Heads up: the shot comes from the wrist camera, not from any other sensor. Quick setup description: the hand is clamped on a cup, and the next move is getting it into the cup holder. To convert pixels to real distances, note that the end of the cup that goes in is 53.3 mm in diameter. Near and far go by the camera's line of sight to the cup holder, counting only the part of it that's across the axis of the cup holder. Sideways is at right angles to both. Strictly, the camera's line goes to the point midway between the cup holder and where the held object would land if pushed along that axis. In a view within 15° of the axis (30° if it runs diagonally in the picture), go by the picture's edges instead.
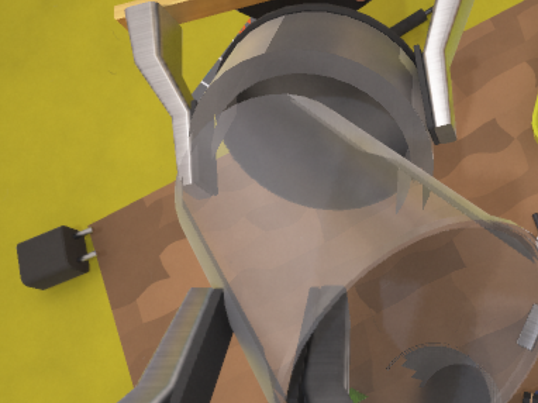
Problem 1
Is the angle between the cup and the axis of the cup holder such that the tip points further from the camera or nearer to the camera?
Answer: Further
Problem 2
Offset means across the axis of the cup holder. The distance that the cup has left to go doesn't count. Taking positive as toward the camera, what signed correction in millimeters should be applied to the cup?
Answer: -1.4 mm
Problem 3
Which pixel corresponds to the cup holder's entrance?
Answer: (313, 168)
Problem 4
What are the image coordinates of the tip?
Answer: (275, 187)
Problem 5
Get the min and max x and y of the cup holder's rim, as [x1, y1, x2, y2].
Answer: [211, 74, 411, 246]
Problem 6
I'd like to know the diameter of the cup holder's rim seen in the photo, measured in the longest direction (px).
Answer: 203 px
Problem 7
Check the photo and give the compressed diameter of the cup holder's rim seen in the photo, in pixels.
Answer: 169 px
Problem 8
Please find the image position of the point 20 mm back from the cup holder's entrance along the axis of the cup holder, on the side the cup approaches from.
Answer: (303, 204)
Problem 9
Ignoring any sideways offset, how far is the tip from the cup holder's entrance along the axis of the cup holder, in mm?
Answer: 18.4 mm
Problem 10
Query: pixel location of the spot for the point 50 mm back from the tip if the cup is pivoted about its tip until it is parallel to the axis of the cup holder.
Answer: (232, 310)
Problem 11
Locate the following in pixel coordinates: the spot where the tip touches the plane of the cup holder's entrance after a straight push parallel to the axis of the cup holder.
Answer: (286, 155)
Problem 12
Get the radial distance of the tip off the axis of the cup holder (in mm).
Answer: 8.6 mm
